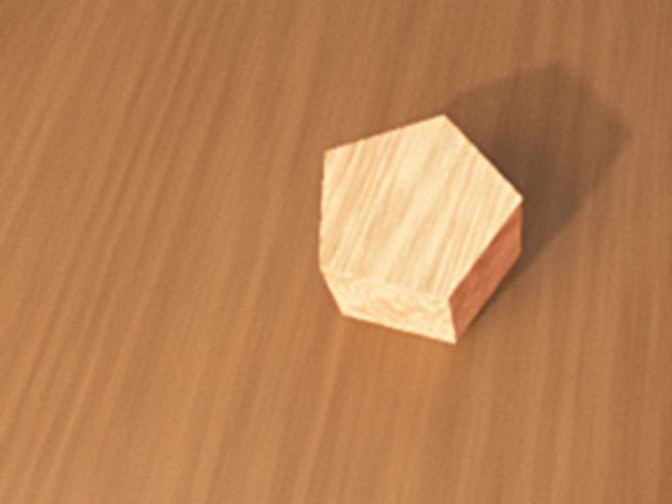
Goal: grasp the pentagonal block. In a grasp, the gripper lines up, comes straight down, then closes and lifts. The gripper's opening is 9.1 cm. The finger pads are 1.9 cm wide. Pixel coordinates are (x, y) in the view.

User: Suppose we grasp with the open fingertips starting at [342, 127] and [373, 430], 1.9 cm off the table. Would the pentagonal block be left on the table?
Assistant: No
